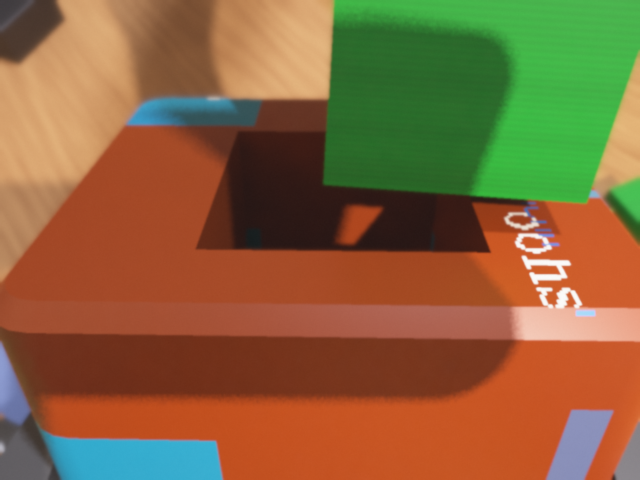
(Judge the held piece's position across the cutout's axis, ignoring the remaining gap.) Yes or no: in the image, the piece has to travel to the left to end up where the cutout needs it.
Yes
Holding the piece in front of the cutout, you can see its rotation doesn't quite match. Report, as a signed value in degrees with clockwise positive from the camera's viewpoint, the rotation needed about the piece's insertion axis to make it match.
-2 degrees
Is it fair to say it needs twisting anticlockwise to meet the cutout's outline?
Yes
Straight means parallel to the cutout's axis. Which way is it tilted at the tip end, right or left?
left
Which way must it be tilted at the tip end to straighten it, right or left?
right
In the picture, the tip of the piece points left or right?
left
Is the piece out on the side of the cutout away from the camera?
Yes
